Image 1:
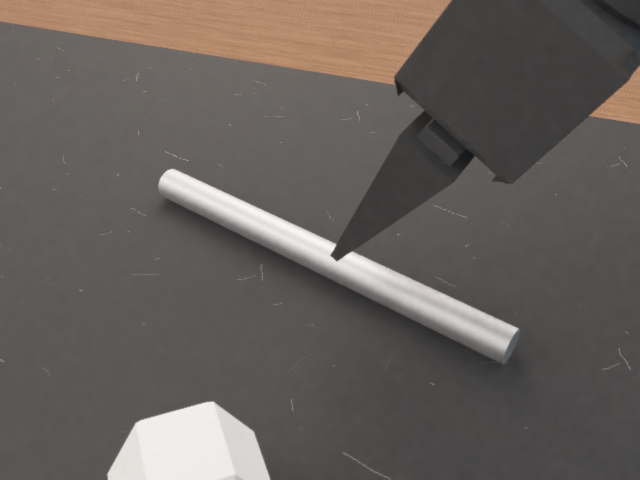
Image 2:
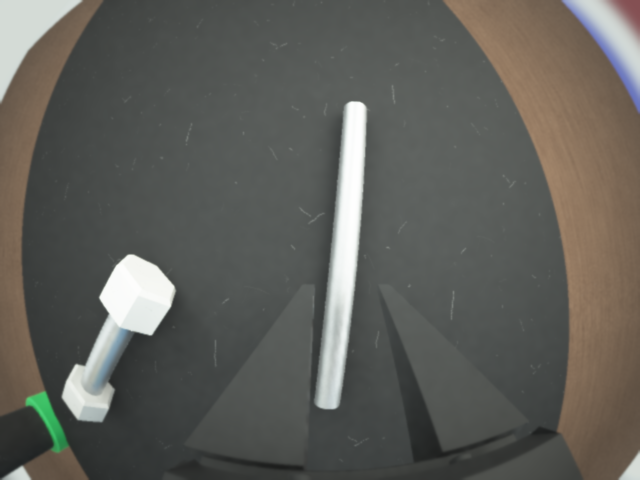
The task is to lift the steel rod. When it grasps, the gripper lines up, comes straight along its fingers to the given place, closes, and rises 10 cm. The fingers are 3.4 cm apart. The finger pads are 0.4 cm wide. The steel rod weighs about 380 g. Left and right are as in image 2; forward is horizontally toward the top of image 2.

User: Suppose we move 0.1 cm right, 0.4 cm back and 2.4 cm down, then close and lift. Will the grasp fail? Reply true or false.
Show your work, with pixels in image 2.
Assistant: Open fingertips: (317, 290) and (371, 290)
Their height above the table: 0.8 cm
Way in: clear.
The fingers overlap it by 1.1 cm from their tips.
Width at the pads: 1.6 cm
Once gripped, the pads press on it about 5° from head-on.
Weight: about 380 g
Center of mass: (344, 249)
The pads can hold that.
Answer: false
